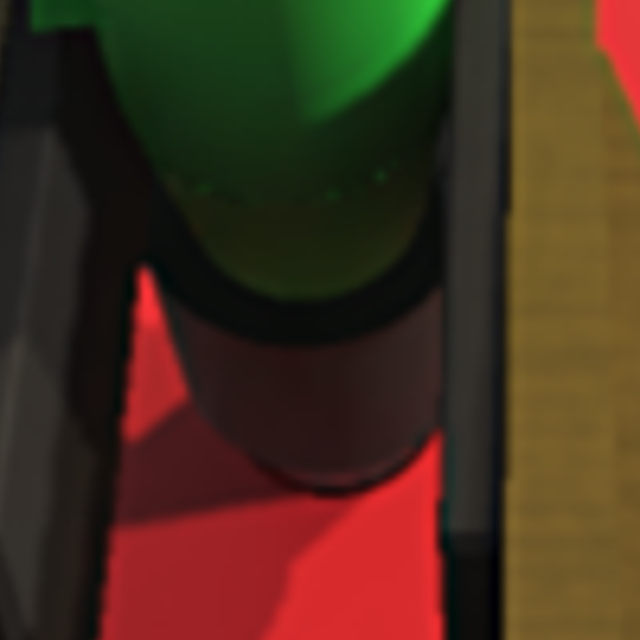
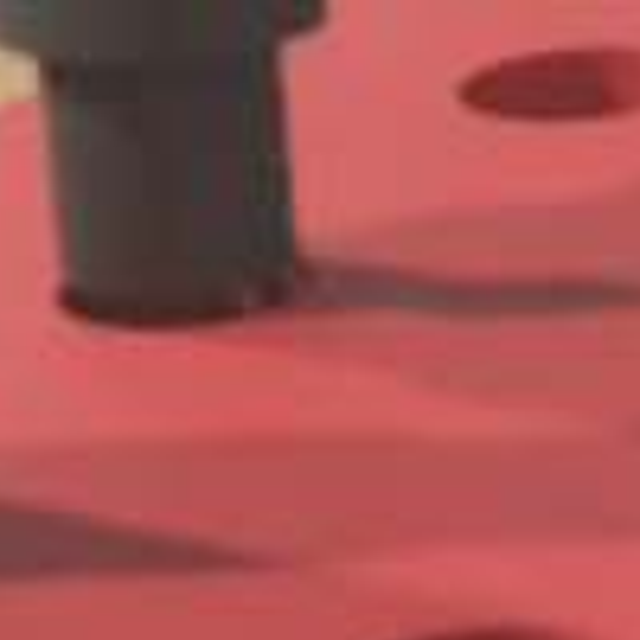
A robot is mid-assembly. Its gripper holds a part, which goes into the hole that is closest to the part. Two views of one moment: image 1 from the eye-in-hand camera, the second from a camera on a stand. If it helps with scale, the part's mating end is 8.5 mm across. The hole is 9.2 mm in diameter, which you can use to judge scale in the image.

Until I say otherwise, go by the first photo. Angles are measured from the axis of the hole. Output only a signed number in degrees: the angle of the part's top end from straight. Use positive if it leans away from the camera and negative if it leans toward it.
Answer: -5
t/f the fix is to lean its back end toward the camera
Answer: false
